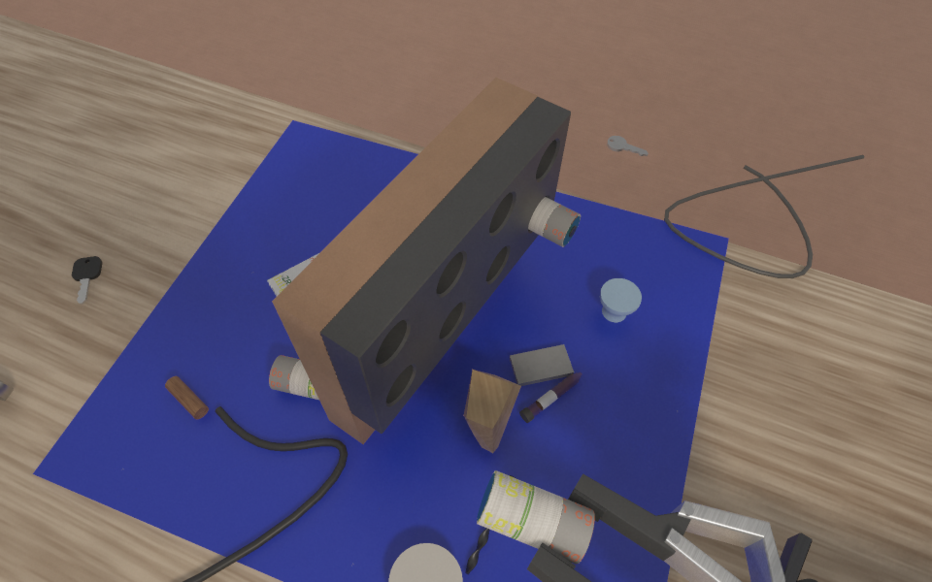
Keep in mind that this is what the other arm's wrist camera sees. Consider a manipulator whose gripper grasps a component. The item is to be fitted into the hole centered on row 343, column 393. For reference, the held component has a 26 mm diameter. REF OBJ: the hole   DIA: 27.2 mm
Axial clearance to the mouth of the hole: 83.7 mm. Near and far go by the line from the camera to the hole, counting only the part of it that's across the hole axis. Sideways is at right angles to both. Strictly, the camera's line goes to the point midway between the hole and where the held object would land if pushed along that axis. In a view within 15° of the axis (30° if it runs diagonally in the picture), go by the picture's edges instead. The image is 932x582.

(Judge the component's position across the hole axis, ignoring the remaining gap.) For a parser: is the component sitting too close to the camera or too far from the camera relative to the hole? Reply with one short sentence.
It is too close to the camera.
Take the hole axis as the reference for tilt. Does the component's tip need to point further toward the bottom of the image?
No
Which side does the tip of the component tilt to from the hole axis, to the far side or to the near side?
Near side
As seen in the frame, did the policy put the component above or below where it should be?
Below
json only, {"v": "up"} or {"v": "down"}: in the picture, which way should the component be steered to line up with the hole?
{"v": "up"}
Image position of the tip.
[485, 496]
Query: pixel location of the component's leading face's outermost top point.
[495, 470]
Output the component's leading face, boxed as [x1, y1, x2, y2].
[475, 470, 495, 523]
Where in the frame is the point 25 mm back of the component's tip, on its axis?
[534, 516]
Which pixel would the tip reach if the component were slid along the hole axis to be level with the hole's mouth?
[350, 403]
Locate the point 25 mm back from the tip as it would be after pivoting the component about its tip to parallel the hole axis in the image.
[530, 527]
